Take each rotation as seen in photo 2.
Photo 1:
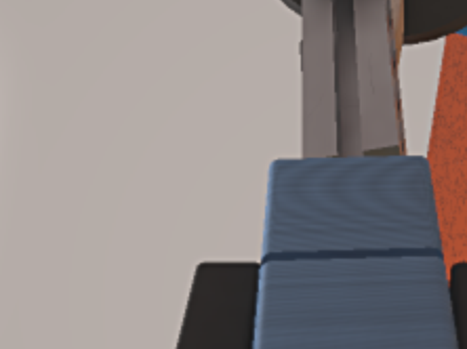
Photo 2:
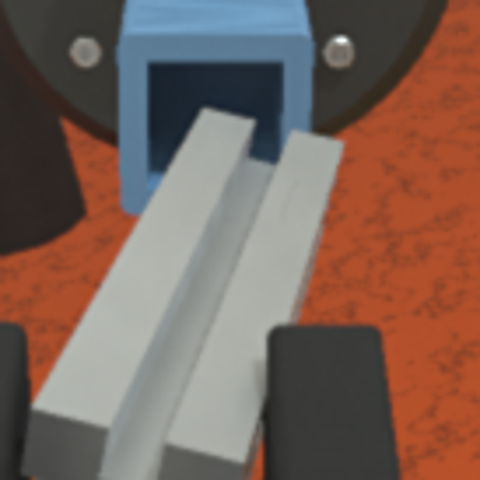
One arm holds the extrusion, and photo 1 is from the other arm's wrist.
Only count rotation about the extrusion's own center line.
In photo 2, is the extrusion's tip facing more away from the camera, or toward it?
away

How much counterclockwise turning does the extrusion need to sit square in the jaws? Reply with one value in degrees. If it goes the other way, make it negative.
10
